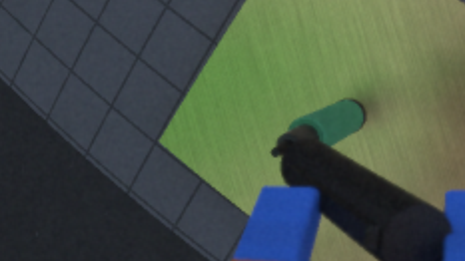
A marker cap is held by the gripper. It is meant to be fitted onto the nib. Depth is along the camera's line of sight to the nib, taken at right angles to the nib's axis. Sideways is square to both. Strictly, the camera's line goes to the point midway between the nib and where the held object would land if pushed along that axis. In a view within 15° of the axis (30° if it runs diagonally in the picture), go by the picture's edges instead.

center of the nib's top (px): (275, 152)
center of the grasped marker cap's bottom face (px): (307, 165)
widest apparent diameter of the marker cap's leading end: 56 px
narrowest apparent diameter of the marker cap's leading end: 52 px
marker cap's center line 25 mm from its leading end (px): (349, 195)
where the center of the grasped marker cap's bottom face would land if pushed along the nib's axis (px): (324, 154)
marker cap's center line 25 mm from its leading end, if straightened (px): (266, 190)
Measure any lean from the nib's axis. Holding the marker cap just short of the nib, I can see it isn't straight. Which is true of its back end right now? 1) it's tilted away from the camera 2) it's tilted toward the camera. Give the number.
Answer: 2
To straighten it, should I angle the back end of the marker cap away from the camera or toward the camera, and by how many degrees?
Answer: Away from the camera, 31 degrees
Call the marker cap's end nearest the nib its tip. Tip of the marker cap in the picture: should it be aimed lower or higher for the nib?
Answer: lower
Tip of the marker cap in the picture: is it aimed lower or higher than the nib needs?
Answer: higher
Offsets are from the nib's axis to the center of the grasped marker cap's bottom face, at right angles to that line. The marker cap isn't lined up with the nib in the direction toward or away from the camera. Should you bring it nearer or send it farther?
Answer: Farther
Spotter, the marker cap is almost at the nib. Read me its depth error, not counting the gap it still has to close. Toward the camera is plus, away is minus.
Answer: +10.9 mm
